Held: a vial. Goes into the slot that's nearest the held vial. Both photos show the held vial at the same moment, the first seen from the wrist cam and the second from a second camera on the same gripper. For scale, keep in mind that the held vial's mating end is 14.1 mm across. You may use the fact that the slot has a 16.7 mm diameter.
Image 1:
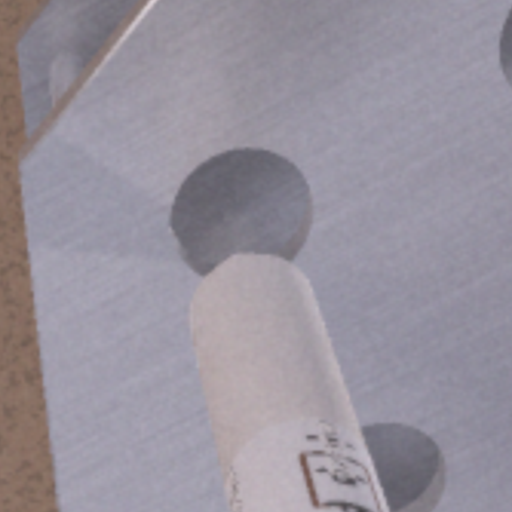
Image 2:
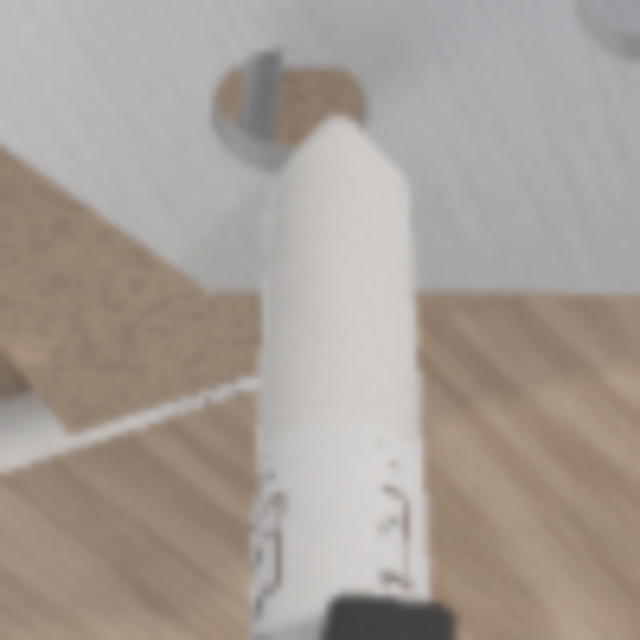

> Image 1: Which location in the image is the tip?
[238, 267]
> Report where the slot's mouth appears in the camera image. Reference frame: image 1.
[241, 217]
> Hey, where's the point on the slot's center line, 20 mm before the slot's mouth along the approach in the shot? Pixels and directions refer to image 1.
[258, 284]
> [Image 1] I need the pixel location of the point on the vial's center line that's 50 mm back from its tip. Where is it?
[295, 471]
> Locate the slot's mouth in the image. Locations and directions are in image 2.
[289, 113]
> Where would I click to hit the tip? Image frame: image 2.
[338, 130]
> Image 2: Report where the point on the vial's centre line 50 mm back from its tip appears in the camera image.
[338, 459]
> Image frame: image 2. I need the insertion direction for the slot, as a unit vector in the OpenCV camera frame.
[-0.04, -0.79, 0.61]
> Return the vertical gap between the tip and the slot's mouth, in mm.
2 mm
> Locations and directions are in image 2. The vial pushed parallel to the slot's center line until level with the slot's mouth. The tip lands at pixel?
[339, 119]
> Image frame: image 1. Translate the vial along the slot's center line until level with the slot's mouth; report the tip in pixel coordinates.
[237, 260]
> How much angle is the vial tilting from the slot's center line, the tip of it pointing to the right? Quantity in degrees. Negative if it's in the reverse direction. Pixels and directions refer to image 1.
-1
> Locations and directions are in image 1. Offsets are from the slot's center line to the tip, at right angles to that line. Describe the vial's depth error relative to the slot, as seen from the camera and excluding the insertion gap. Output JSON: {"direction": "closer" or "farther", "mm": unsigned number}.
{"direction": "farther", "mm": 5}
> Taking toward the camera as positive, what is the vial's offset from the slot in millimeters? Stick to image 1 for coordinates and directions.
-5 mm
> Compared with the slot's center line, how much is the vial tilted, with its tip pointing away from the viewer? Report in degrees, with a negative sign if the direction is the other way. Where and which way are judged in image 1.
-1
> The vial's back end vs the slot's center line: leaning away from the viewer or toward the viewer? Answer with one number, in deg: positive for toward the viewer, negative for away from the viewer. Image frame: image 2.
1
